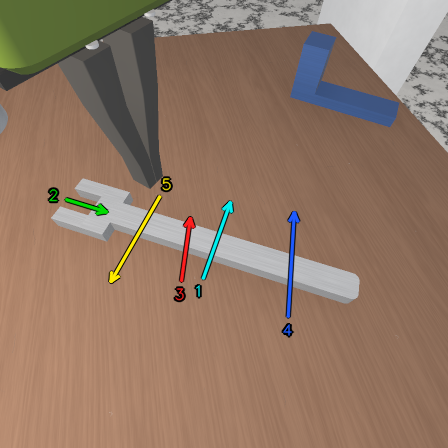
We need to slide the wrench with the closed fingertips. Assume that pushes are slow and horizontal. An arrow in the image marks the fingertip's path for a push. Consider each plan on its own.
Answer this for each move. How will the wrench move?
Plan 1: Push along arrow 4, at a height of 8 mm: It slides, and turns counterclockwise by about 30° (seen from above).
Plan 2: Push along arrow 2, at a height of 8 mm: It slides along with almost no turn.
